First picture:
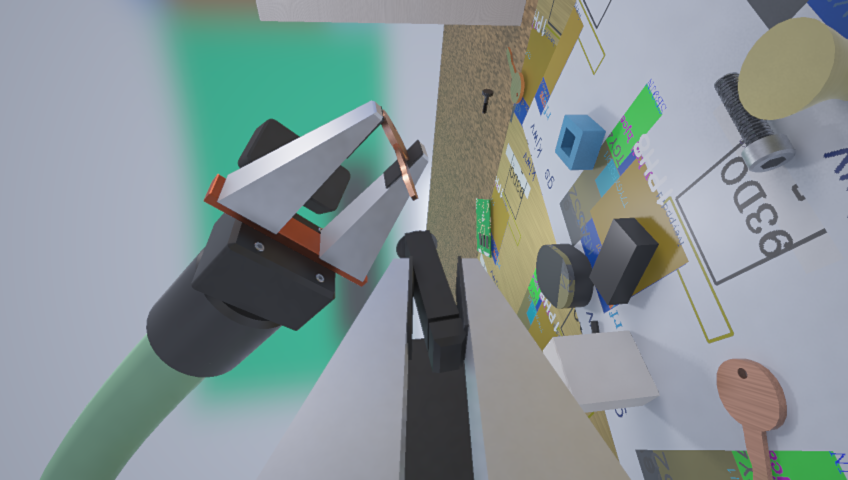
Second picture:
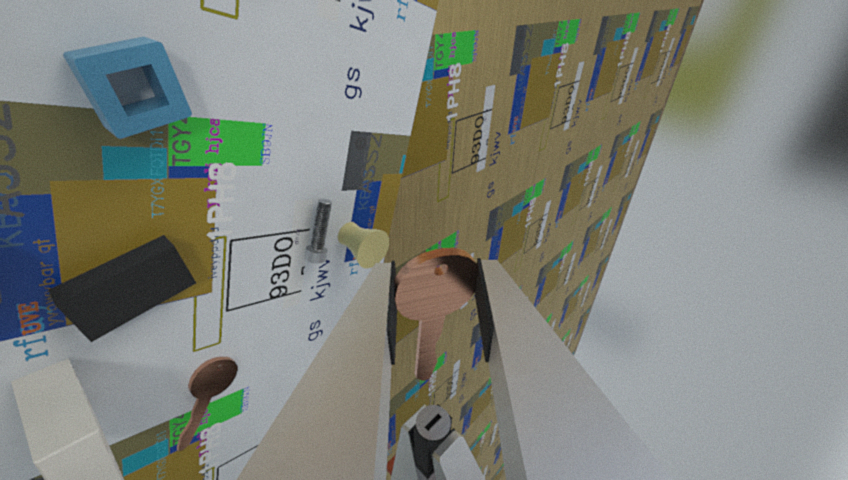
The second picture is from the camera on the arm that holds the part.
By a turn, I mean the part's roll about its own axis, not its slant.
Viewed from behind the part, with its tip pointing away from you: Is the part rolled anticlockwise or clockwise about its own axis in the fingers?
anticlockwise

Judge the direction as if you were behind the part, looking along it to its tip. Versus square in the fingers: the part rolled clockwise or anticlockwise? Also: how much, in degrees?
18.1° anticlockwise

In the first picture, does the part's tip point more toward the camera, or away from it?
toward
